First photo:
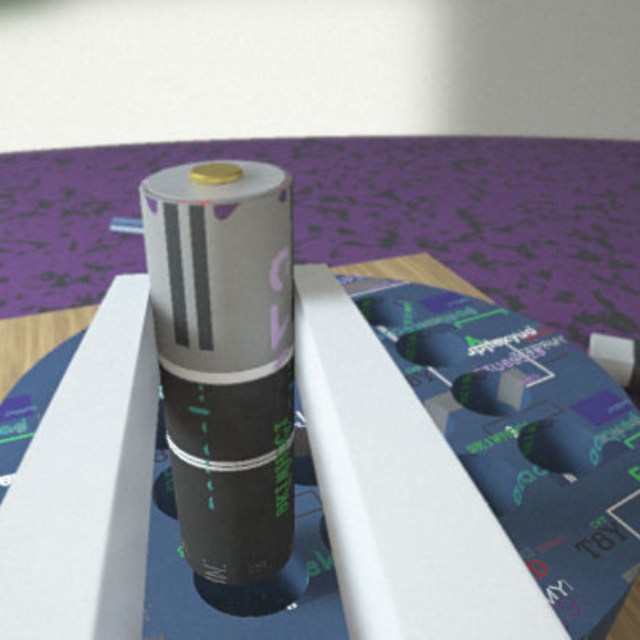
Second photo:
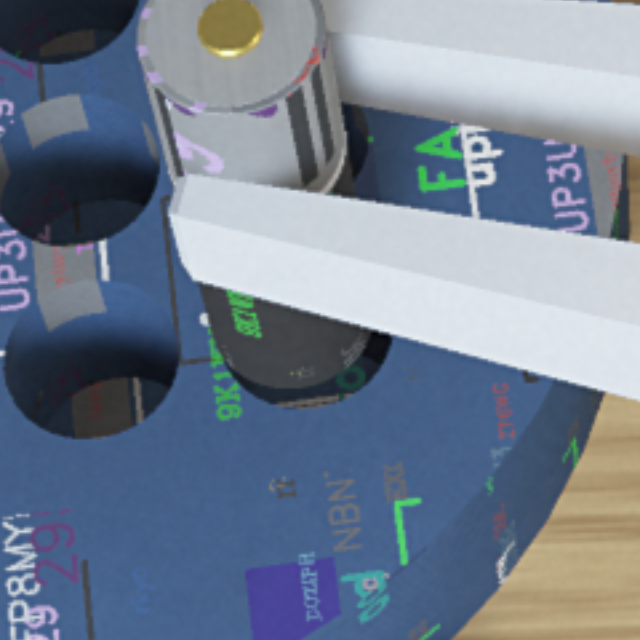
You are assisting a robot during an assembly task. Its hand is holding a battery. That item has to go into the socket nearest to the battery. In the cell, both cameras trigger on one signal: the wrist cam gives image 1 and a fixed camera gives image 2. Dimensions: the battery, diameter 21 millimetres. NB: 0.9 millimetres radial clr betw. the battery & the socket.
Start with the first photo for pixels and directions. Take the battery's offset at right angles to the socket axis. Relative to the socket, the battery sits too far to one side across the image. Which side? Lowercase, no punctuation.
left
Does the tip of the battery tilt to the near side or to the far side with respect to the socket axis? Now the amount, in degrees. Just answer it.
0°
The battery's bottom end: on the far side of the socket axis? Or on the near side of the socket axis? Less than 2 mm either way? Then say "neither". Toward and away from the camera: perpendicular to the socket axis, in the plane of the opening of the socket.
neither
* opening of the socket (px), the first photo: (251, 572)
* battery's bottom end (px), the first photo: (238, 544)
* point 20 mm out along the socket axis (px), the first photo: (247, 499)
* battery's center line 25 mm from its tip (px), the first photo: (231, 441)
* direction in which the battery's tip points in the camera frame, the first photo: [0.04, 0.91, 0.41]
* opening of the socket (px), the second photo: (305, 328)
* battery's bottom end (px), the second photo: (292, 314)
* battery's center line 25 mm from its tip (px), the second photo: (272, 222)
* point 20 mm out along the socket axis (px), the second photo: (290, 257)
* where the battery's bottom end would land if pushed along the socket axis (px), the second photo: (298, 342)
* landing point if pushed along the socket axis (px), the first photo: (240, 571)
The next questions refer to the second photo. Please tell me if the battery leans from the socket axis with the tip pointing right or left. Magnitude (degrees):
0°
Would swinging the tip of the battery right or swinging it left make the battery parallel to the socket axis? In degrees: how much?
0°
